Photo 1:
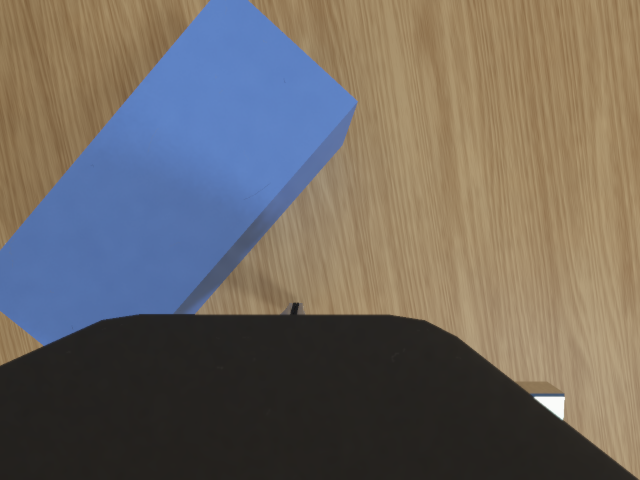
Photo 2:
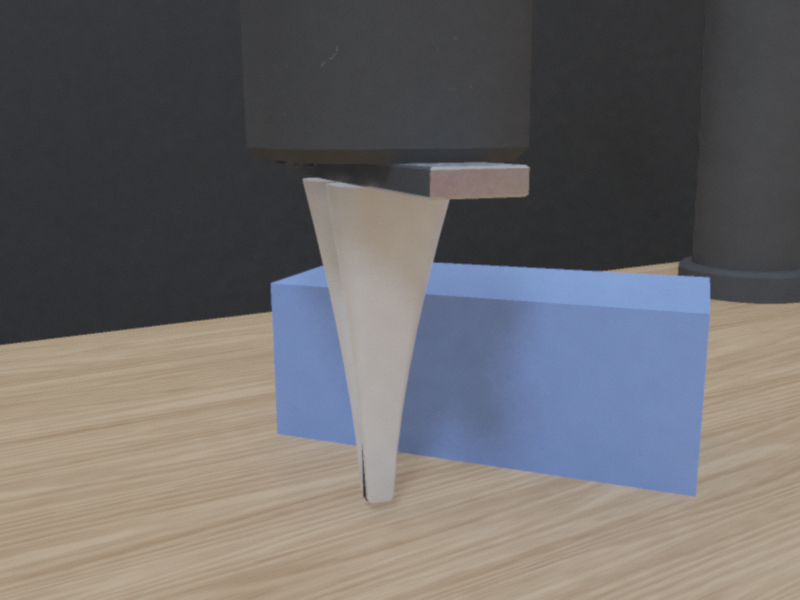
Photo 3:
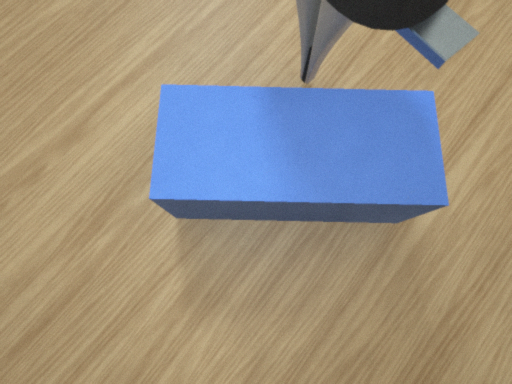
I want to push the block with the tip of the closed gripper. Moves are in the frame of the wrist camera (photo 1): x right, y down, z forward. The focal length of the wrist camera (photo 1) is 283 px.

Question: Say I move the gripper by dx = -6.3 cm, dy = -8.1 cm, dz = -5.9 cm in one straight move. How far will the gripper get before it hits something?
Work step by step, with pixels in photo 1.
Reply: Path of the gripper's tip: (296, 309) to (106, 122)
Height above the table: 0.4 cm to 5.7 cm
After 3.7 cm, a finger hits the block at (212, 266).
Answer: About 3.7 cm
